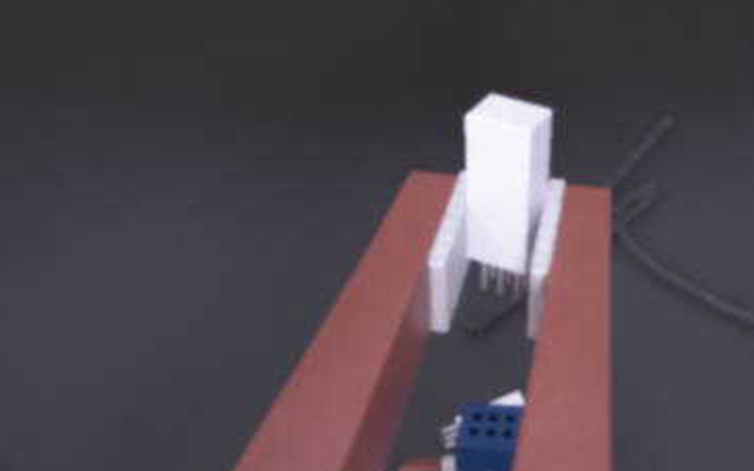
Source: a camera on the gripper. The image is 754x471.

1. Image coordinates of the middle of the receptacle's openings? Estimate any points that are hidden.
(492, 424)

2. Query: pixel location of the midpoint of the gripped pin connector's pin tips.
(505, 285)

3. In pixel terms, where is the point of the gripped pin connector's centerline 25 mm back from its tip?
(509, 135)

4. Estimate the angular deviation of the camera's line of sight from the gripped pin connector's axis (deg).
48 deg

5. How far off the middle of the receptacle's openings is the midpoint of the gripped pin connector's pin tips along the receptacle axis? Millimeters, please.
27 mm

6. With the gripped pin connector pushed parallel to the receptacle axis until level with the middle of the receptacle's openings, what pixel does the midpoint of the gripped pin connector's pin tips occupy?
(504, 401)

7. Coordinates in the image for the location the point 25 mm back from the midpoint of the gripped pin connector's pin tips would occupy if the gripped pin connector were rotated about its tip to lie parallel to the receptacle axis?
(506, 147)

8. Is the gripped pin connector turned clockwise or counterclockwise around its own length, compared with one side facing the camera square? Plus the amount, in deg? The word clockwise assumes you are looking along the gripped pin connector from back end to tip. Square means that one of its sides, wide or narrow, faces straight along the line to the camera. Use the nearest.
clockwise, 27 deg

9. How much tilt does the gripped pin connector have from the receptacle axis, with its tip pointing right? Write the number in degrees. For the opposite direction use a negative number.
-1

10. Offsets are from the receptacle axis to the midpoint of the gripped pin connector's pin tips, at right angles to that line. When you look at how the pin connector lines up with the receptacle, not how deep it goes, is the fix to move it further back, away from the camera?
No

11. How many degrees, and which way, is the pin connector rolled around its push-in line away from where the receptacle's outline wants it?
19° clockwise.

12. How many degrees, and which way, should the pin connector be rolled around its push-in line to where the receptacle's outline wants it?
19° counterclockwise.

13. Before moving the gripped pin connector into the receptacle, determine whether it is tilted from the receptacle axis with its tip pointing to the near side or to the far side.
near side

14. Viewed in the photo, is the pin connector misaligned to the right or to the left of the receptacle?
Right

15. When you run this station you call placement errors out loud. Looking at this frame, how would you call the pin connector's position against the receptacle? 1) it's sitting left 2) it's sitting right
2

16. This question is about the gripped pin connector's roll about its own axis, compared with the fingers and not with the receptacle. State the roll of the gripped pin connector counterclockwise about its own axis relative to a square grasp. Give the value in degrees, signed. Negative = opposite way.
-18
